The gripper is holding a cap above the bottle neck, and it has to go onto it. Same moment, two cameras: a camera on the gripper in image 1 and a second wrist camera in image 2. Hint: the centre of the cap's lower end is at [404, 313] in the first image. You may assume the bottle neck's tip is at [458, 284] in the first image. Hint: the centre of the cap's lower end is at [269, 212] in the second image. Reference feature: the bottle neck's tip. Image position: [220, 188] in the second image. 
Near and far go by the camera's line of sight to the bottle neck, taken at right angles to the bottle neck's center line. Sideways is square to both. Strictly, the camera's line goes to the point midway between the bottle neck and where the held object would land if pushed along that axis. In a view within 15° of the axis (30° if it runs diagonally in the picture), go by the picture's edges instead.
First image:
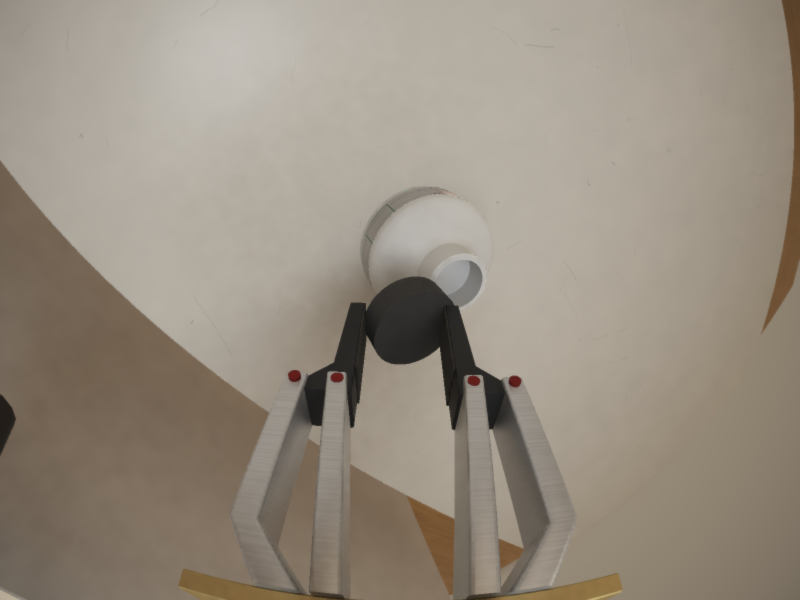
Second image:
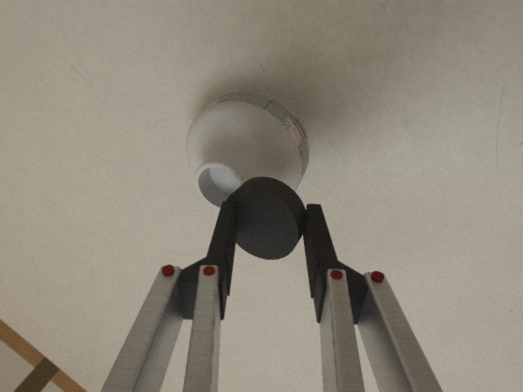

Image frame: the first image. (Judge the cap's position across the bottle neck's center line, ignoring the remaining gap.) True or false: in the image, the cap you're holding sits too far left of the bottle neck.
True
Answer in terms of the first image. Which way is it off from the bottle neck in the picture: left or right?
Left
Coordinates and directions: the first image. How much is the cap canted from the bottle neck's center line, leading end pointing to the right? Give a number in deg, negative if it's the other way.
-1
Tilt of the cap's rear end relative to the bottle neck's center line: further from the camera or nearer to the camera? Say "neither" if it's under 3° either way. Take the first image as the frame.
Further
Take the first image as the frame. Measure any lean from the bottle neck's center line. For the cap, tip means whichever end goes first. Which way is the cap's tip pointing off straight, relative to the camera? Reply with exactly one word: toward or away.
toward
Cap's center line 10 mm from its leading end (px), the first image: [413, 326]
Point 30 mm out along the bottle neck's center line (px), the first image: [486, 313]
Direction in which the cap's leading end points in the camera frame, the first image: [-0.40, -0.55, 0.74]
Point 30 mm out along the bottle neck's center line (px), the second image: [195, 219]
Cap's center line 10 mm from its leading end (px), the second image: [261, 222]
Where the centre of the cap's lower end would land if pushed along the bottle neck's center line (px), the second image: [277, 197]
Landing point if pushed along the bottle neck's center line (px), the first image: [395, 299]
